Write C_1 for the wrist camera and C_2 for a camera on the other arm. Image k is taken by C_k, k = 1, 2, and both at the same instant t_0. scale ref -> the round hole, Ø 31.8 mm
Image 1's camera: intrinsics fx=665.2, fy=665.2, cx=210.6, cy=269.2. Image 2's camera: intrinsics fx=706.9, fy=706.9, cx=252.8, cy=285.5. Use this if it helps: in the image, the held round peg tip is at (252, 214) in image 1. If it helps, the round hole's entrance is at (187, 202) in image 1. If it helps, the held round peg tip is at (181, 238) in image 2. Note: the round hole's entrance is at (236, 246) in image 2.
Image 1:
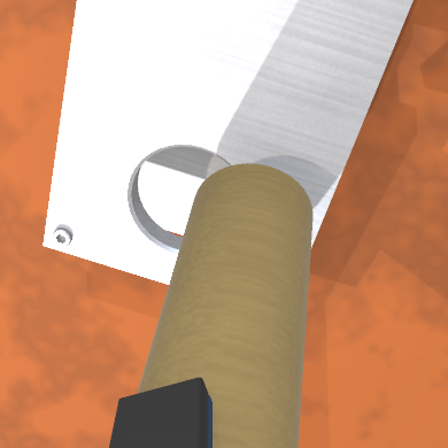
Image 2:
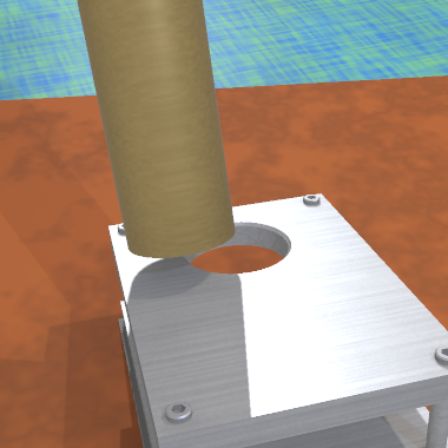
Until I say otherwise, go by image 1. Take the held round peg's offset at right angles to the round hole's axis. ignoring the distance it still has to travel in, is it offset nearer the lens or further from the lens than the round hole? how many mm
nearer the lens, 8 mm

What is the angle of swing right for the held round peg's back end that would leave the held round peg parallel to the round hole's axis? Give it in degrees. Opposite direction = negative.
-2.7

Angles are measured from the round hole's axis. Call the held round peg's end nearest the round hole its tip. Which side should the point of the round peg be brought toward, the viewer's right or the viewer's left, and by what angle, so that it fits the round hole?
The viewer's right, 2.7°

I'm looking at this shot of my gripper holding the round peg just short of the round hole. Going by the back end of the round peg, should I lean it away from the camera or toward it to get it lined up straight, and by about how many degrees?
Toward the camera, 9.0°
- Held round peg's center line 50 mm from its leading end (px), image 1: (225, 364)
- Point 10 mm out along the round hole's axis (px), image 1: (180, 220)
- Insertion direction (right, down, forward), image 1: [0.16, -0.53, 0.83]
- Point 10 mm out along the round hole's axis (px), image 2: (234, 216)
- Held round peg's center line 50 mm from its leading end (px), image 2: (150, 55)
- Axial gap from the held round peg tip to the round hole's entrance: 9 mm
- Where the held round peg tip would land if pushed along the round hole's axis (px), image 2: (184, 266)
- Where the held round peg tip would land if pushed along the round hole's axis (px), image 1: (256, 198)

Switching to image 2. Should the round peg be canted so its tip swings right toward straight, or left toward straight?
Left

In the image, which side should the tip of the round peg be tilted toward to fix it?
Left
